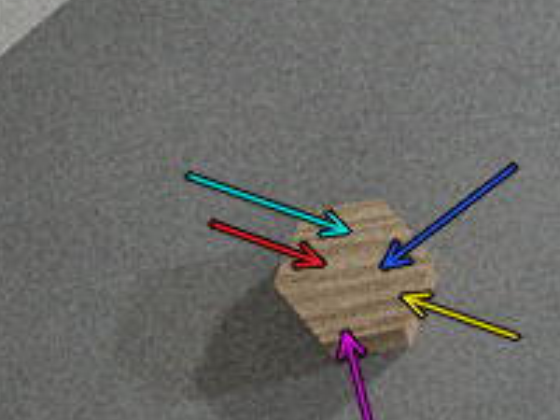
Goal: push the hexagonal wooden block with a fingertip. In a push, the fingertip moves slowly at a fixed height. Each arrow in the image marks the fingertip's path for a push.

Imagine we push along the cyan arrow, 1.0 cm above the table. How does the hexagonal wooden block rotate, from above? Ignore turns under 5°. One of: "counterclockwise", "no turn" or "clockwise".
clockwise
